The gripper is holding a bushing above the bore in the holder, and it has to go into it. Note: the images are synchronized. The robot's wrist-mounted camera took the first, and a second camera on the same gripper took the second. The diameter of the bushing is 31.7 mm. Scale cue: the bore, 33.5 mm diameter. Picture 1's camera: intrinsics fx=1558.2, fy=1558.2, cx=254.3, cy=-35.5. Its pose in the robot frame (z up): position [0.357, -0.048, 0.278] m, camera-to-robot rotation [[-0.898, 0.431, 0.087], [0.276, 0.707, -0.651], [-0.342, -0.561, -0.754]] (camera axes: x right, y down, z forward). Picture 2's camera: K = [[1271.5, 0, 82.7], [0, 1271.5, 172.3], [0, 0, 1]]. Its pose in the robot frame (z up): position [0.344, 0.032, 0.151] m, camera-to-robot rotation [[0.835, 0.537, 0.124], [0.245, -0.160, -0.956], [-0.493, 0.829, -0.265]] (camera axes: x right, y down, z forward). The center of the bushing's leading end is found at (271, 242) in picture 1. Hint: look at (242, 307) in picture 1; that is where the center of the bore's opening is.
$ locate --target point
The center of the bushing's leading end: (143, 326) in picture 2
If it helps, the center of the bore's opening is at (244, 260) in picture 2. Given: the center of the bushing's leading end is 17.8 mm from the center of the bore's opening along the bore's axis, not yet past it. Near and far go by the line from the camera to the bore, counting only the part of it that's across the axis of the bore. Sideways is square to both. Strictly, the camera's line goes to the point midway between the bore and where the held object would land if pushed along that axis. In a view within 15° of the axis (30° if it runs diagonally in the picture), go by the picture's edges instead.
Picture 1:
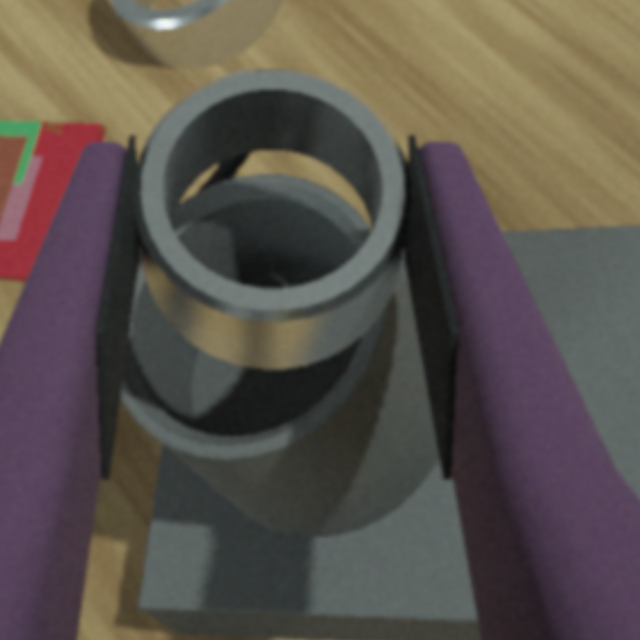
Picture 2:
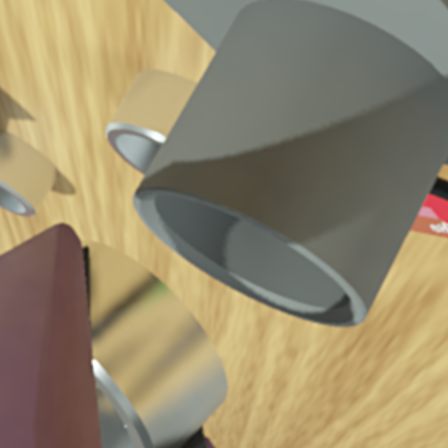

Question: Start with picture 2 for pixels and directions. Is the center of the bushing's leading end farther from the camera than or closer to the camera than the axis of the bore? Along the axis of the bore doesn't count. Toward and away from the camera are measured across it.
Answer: closer
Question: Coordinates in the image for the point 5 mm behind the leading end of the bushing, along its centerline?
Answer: (120, 348)
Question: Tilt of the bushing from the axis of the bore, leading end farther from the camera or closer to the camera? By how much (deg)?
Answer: farther, 13°
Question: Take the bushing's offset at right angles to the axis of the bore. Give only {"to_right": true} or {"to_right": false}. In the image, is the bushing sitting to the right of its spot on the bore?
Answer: {"to_right": false}
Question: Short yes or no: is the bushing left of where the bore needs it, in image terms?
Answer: Yes
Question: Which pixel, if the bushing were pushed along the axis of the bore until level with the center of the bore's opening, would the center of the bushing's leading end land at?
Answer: (200, 224)
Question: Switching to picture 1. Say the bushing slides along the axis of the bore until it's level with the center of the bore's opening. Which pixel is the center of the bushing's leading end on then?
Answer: (317, 300)
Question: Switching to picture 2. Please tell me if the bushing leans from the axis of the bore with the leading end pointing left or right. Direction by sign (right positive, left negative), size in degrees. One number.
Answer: 15
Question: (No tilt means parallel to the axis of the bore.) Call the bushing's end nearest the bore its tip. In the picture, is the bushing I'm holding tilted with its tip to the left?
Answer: No
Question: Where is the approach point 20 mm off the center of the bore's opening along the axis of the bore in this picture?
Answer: (183, 374)
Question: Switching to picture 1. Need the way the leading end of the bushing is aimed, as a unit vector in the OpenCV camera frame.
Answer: [0.00, 0.56, 0.83]
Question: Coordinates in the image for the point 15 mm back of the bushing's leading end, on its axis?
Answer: (272, 188)
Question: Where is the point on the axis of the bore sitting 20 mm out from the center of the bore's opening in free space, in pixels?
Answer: (185, 243)
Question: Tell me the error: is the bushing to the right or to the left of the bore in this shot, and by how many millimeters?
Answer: To the right, 8 millimeters
